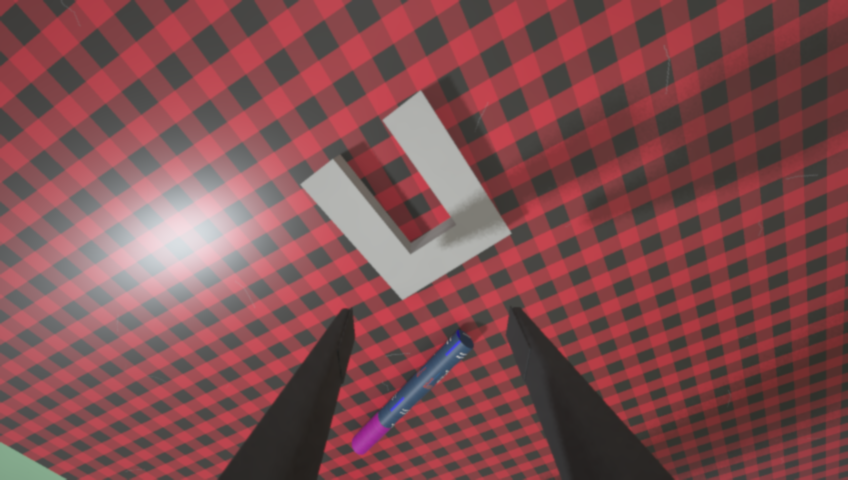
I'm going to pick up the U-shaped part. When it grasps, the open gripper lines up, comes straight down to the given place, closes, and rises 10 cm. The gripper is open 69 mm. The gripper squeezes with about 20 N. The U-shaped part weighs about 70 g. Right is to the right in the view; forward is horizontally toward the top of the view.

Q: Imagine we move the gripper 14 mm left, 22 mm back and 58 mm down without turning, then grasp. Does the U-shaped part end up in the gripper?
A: No.
